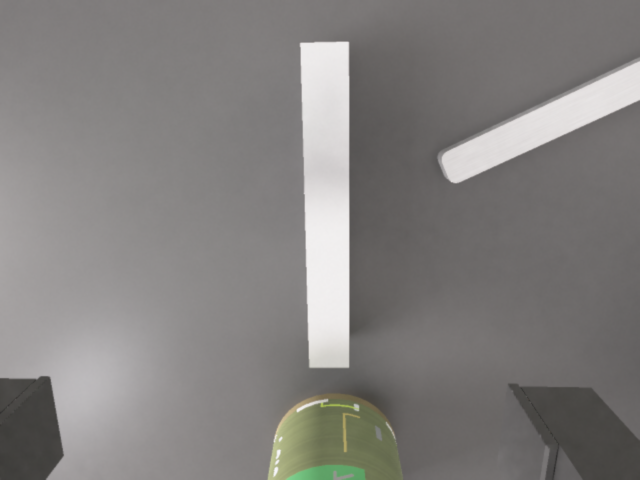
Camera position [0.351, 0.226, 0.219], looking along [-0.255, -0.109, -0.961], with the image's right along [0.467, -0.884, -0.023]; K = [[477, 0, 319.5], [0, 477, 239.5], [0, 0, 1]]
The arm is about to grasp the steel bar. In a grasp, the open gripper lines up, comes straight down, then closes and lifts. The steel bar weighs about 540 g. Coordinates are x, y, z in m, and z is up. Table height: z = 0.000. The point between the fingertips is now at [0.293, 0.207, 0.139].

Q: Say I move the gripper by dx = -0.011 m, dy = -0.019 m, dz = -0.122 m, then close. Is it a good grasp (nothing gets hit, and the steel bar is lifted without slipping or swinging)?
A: Yes.

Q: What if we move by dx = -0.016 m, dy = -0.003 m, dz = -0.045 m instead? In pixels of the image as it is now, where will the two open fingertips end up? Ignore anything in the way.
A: [134, 364] and [427, 368]

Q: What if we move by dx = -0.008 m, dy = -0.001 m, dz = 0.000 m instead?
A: [50, 446] and [483, 454]
